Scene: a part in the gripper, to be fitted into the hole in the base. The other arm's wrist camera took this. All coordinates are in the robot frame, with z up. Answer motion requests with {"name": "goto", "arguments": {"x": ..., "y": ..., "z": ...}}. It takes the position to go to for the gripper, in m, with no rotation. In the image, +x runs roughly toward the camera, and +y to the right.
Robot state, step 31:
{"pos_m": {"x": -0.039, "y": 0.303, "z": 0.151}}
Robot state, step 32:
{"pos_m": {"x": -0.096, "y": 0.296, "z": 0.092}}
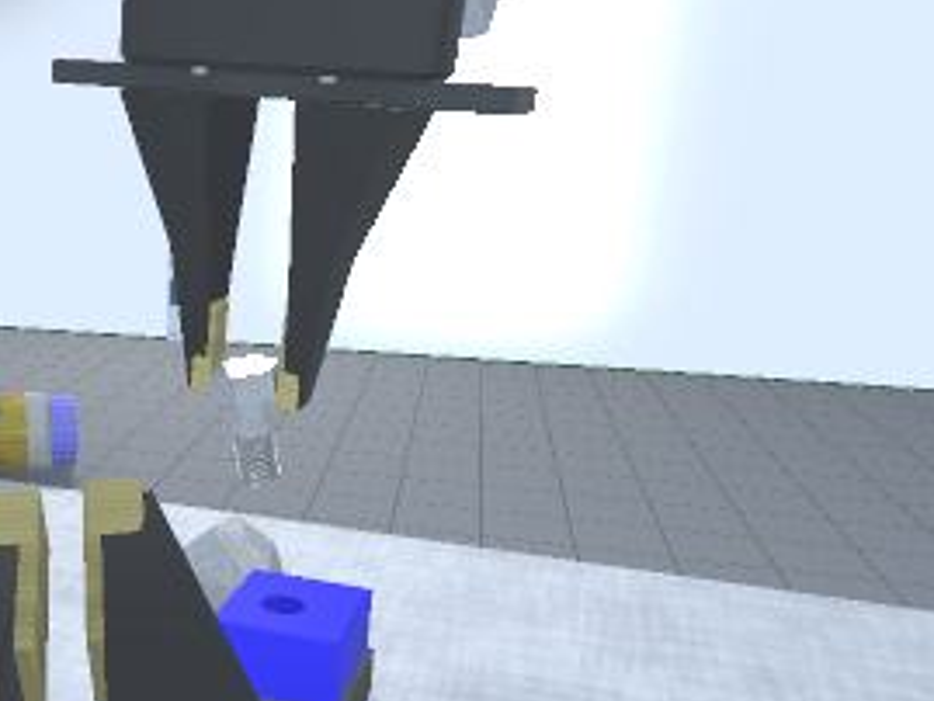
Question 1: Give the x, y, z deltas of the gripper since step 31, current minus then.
{"x": -0.057, "y": -0.007, "z": -0.059}
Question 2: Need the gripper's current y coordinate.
0.296
